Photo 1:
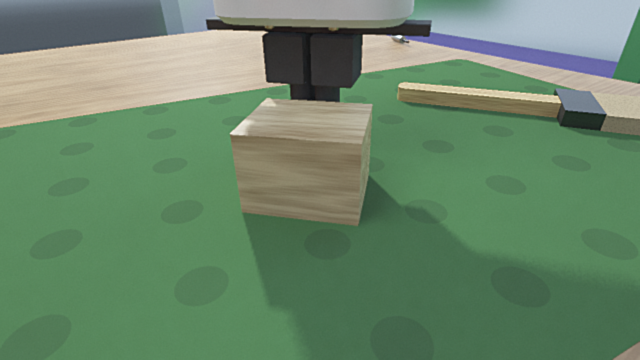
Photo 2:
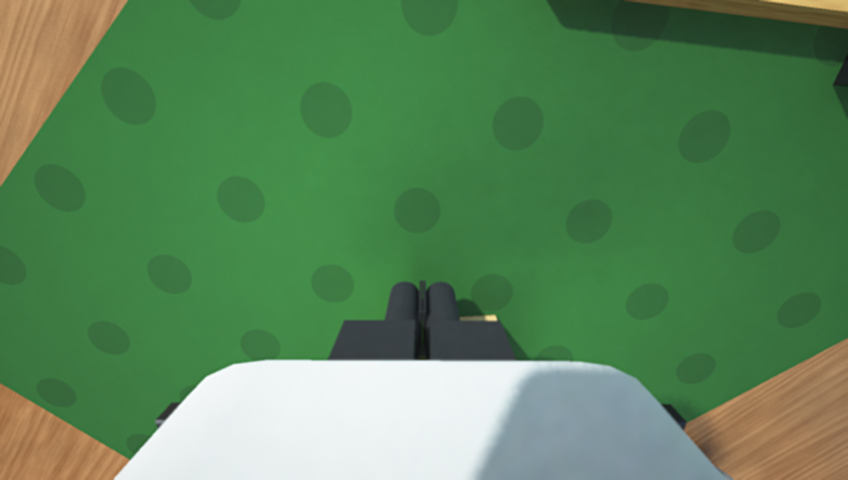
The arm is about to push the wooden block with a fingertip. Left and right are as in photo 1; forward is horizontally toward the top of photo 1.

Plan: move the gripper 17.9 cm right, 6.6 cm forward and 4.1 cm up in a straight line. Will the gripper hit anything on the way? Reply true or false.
false
